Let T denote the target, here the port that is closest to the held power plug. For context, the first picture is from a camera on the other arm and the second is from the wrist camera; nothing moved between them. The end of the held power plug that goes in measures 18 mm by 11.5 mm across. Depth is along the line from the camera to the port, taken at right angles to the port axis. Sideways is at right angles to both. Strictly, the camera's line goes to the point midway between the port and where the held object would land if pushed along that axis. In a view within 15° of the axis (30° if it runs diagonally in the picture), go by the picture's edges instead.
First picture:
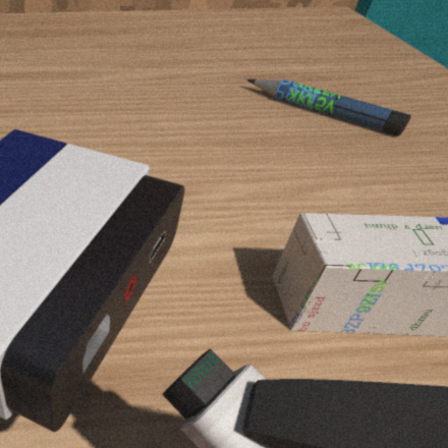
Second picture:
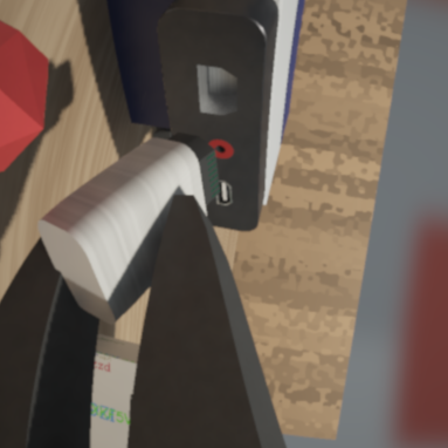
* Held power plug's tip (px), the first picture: (188, 369)
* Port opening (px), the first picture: (97, 340)
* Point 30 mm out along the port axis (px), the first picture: (190, 380)
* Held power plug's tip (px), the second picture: (200, 166)
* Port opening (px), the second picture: (217, 92)
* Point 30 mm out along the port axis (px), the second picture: (185, 167)
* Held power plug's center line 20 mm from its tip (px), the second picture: (150, 207)
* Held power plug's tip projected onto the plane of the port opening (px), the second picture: (229, 95)
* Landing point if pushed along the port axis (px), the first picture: (98, 331)
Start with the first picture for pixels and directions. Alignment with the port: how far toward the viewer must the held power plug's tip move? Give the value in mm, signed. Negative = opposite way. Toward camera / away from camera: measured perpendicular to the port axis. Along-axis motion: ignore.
-2
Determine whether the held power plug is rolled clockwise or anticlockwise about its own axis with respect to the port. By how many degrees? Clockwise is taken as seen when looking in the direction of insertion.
Anticlockwise, 12 degrees
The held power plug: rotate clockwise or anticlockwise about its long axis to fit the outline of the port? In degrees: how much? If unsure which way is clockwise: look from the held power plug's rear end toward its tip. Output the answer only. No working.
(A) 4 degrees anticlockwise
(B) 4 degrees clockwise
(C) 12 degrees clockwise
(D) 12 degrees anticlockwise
C
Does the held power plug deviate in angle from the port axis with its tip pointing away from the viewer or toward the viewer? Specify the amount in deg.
Toward, 6 degrees
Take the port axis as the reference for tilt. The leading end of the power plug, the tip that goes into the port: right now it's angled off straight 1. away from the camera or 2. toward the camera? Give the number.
2
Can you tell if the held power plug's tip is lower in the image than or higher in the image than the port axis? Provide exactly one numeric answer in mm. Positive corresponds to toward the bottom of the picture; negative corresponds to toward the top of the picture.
-3
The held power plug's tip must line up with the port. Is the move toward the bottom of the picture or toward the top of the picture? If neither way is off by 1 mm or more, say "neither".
Down
